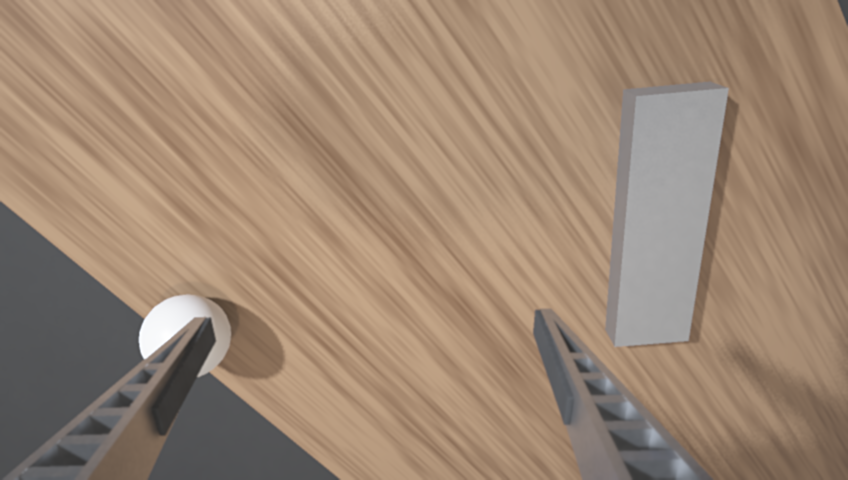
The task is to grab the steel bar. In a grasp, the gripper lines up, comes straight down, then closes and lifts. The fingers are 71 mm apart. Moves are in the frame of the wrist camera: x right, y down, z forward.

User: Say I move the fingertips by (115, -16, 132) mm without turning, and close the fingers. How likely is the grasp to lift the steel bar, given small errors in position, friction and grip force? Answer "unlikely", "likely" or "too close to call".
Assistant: likely

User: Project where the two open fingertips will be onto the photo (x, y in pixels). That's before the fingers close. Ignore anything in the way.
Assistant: (570, 248) and (721, 244)

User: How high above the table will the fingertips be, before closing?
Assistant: 11 mm
